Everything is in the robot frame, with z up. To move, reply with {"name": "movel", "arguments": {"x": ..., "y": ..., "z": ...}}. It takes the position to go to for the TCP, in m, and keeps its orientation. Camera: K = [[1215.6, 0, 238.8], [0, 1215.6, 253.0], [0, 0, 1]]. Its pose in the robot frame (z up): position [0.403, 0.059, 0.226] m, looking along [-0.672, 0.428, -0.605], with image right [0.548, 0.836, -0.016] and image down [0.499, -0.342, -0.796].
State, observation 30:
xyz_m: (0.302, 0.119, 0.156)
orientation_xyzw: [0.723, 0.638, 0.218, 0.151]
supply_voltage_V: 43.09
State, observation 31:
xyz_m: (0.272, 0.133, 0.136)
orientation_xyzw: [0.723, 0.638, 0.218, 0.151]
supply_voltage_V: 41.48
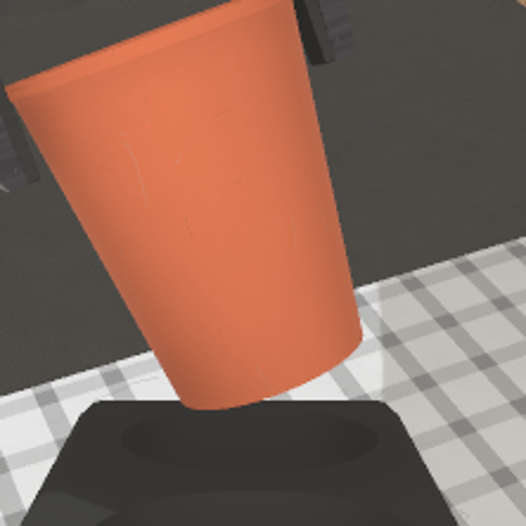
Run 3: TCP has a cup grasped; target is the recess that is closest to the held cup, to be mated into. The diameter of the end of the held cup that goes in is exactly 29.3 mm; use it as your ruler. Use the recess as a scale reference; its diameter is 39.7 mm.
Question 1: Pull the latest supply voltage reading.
41.48 V
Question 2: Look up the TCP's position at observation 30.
(0.302, 0.119, 0.156)
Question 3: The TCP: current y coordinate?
0.133 m
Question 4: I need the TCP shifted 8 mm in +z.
{"name": "movel", "arguments": {"x": 0.272, "y": 0.133, "z": 0.144}}
